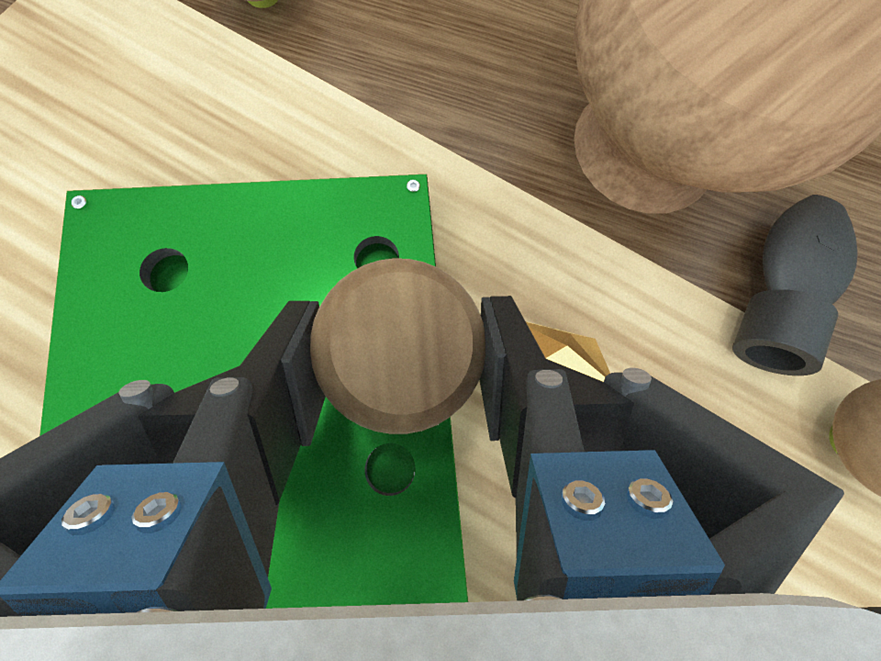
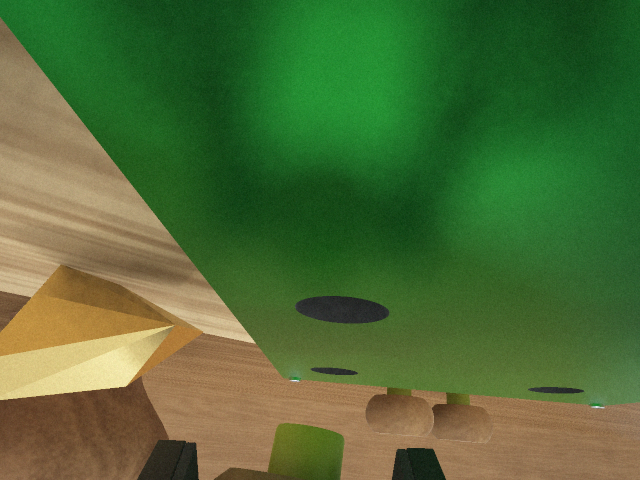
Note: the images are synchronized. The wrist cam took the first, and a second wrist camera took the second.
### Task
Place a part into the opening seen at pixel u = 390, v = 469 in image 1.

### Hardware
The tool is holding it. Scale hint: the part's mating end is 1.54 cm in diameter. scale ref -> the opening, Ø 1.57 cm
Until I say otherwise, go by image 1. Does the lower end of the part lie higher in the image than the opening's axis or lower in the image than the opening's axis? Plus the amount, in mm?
higher, 34.3 mm

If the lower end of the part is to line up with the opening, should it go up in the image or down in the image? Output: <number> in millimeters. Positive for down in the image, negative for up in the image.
34.3

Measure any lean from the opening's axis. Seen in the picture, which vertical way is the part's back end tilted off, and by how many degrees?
Down, 7.4°

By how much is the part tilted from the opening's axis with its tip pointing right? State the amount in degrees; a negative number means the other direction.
-5.0
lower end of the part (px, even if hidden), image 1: (395, 349)
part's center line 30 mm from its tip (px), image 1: (402, 342)
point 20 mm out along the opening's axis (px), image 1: (386, 475)
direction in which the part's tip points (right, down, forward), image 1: [-0.15, 0.10, 0.98]
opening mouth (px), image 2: (341, 311)
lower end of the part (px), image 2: (310, 431)
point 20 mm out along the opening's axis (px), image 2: (333, 447)
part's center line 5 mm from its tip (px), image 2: (306, 456)
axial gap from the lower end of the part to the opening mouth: 18.2 mm
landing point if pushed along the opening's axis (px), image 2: (317, 348)
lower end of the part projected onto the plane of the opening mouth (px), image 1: (397, 359)
